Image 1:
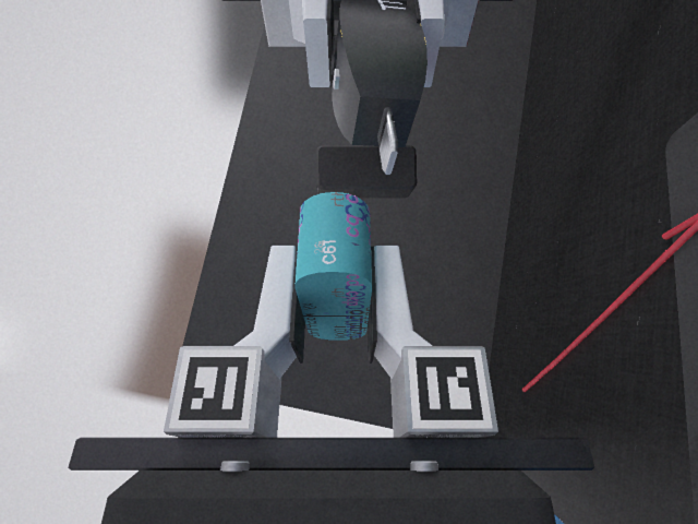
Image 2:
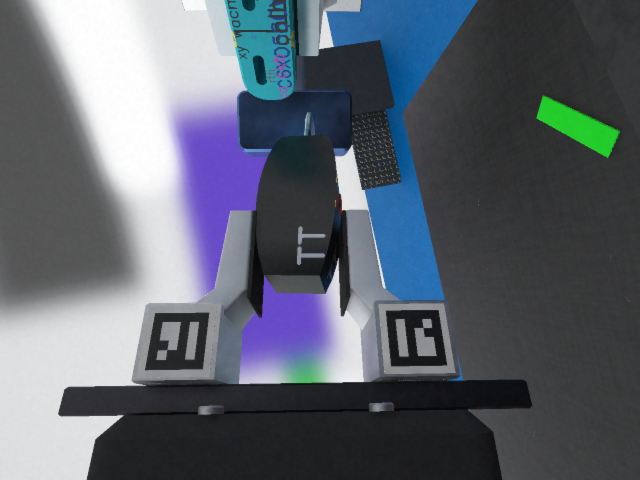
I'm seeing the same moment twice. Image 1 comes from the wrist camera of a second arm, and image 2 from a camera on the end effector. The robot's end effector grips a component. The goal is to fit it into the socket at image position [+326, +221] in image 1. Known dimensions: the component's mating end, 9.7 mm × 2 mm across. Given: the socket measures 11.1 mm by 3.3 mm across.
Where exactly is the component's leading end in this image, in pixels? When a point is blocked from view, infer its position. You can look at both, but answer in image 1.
[391, 163]

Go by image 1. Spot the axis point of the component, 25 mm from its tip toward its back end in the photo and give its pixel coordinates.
[379, 94]

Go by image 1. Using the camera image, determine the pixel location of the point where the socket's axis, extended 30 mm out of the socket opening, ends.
[329, 135]

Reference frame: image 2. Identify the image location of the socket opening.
[260, 70]

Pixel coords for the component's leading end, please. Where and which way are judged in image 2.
[310, 120]

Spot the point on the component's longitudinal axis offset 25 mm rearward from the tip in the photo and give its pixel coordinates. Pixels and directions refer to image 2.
[305, 180]

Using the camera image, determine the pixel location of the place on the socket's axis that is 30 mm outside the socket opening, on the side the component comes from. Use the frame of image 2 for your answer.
[254, 151]

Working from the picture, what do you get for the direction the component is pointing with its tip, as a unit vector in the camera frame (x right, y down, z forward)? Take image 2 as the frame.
[0.05, -0.89, 0.44]

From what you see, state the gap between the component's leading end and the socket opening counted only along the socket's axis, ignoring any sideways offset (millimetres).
6

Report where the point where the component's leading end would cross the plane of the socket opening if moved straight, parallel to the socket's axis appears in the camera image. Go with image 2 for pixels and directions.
[310, 106]

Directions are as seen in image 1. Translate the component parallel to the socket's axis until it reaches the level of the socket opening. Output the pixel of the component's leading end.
[392, 183]

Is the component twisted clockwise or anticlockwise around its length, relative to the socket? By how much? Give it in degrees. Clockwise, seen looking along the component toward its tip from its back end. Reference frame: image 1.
8° anticlockwise

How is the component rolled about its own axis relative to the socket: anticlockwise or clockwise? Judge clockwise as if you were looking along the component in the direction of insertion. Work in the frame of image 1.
anticlockwise

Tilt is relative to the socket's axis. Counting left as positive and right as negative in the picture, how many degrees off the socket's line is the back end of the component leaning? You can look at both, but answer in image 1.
4°

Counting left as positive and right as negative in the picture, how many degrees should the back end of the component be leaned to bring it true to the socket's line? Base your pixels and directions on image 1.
-4°

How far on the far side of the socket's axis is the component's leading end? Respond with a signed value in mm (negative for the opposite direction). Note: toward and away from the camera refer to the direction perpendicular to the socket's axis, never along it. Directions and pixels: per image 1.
-15

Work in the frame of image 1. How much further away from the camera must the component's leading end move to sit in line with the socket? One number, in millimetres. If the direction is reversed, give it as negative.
15

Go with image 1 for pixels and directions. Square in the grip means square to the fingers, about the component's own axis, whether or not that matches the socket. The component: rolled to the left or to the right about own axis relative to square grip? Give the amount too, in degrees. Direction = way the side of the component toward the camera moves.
7° right
